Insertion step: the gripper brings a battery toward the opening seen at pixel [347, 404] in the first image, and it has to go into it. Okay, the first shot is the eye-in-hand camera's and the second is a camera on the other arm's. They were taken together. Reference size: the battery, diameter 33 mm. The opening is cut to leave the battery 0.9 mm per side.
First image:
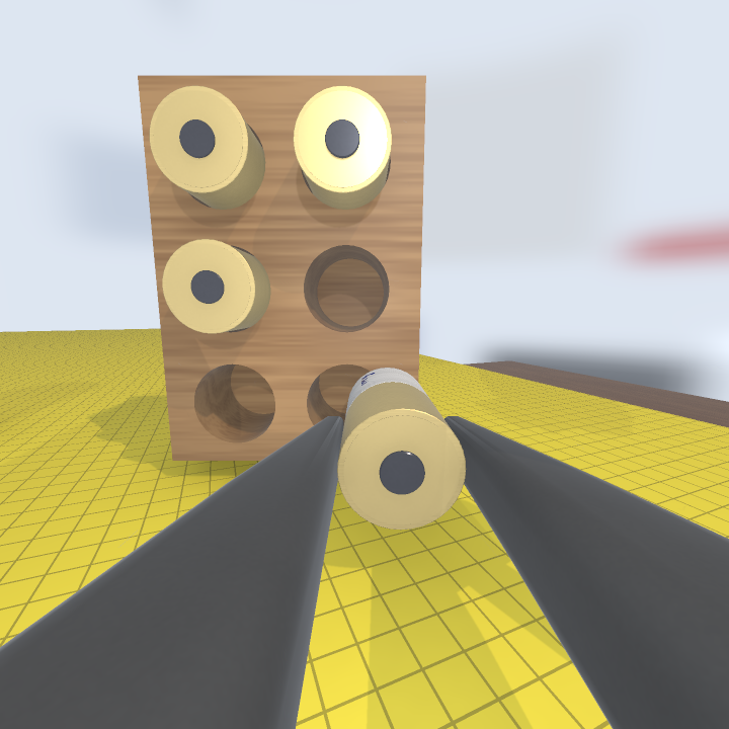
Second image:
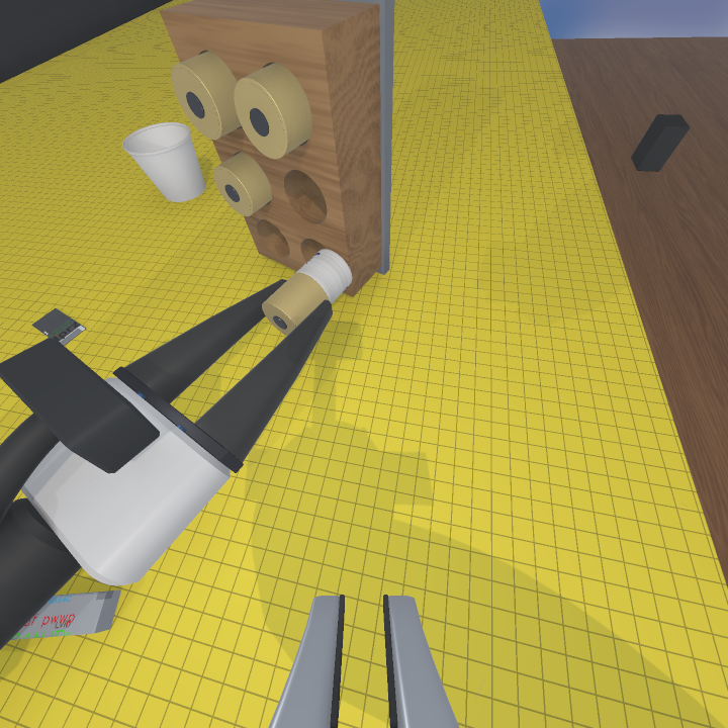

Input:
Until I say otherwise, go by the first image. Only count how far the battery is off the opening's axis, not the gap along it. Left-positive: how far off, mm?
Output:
-16.8 mm
